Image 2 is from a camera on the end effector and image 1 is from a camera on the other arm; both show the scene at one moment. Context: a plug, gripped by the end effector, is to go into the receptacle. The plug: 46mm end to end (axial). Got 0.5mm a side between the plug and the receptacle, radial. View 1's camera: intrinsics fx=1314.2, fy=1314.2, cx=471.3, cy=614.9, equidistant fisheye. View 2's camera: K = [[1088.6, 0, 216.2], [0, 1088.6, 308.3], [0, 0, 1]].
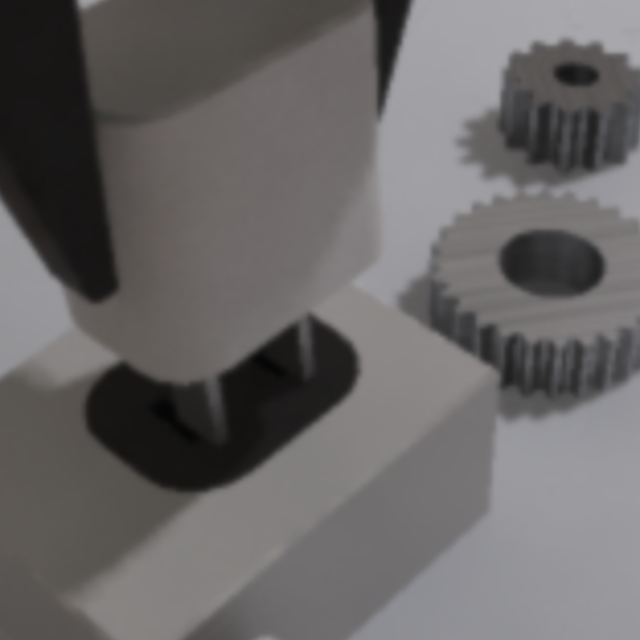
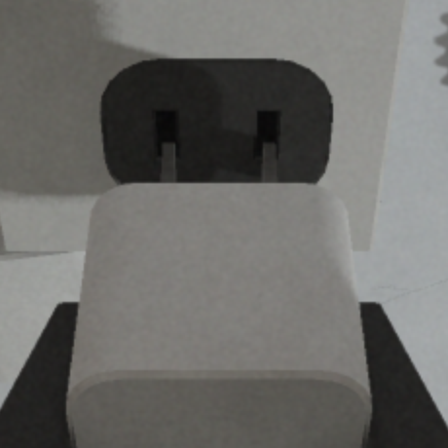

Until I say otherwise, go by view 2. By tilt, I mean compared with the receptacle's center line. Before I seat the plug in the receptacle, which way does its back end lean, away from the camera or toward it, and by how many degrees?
Toward the camera, by 2 degrees.

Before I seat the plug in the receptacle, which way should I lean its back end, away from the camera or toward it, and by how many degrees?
Away from the camera, by 2 degrees.

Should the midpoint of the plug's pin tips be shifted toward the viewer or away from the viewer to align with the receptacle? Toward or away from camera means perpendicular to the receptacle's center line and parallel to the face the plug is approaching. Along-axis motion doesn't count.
Toward

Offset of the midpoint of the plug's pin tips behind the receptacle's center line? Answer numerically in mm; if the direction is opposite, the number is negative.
4
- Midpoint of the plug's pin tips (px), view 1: (247, 398)
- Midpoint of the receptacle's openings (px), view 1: (221, 384)
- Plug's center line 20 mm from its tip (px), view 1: (224, 252)
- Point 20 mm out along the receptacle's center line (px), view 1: (201, 243)
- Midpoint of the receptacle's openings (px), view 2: (216, 136)
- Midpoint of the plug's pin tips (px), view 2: (219, 161)
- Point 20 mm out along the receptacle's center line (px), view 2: (216, 246)
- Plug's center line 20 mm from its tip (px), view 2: (218, 266)
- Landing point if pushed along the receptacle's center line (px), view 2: (219, 159)
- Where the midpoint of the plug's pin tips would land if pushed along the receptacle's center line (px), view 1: (247, 399)

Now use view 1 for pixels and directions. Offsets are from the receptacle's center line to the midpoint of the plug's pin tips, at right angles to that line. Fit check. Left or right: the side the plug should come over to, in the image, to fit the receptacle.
Left

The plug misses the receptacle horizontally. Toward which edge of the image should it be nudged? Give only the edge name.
left
